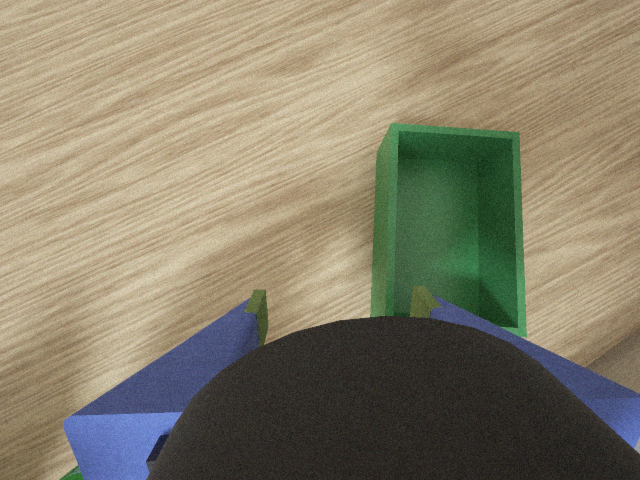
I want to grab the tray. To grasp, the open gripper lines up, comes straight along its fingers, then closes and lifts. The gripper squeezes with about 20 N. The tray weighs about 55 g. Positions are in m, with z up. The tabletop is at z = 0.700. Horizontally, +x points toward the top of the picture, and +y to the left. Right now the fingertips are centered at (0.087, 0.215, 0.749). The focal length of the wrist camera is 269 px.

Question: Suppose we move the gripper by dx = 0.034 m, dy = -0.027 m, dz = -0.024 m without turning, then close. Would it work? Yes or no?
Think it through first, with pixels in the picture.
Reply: Open fingertips: (329, 236) and (442, 234)
Their height above the table: 0.025 m
Way in: clear.
The fingers overlap it by 0.013 m from their tips.
Width at the pads: 0.005 m
Once gripped, the pads press on it head-on.
Weight: about 55 g
Center of mass: (436, 231)
The pads can hold that.
Answer: Yes

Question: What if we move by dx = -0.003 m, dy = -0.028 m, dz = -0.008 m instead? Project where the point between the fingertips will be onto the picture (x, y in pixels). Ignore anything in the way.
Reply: (400, 311)

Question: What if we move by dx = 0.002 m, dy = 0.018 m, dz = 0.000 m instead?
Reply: (296, 301)

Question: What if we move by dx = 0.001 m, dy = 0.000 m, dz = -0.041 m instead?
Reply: (332, 296)

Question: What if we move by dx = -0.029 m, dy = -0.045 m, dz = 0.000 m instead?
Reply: (451, 380)
